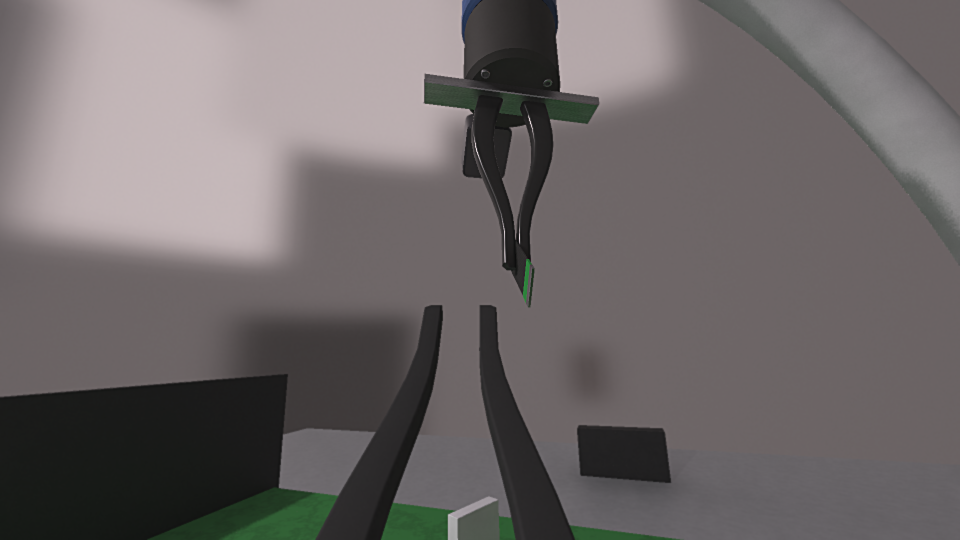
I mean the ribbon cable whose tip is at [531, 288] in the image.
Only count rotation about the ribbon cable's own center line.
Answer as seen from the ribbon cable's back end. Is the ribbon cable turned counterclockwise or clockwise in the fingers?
Clockwise

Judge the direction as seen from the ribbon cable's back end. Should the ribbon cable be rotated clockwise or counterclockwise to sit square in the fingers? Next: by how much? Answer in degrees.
Counterclockwise, 3.8°
